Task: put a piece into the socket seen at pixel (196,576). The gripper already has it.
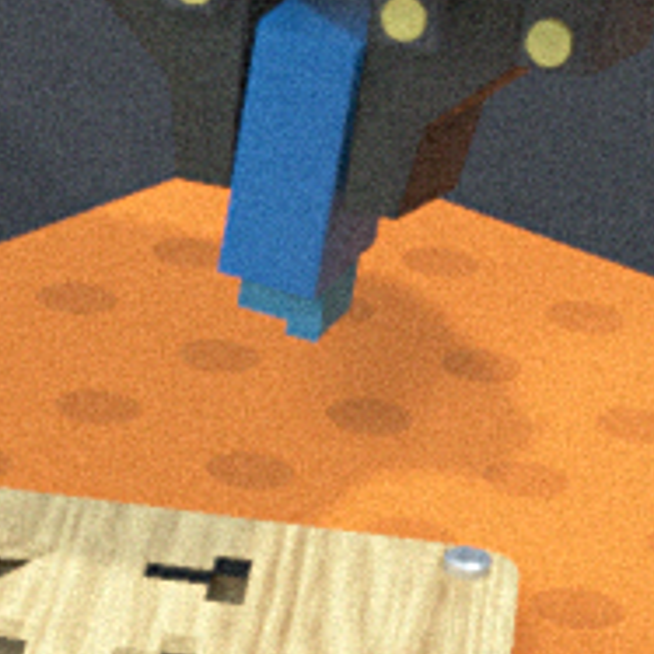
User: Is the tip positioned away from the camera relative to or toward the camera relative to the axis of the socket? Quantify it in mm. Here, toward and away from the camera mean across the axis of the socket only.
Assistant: away, 15.0 mm
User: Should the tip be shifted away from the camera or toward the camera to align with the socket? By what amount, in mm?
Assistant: toward, 15.0 mm
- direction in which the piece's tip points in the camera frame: [-0.16, 0.90, 0.41]
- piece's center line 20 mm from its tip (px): (318, 138)
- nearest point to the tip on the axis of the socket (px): (216, 365)
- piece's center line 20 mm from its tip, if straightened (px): (305, 137)
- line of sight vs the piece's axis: 67.0°
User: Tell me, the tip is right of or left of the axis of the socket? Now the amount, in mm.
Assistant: right, 6.7 mm
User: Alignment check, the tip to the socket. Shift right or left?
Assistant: left
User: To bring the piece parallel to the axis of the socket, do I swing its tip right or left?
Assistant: right
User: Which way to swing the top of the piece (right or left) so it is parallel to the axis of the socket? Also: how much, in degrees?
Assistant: left, 3.7°
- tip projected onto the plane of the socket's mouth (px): (266, 520)
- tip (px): (287, 314)
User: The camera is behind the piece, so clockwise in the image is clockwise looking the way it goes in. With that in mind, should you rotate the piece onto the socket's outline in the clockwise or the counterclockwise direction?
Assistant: Rotate it in the counterclockwise direction.
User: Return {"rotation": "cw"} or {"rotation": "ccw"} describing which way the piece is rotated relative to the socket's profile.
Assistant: {"rotation": "cw"}
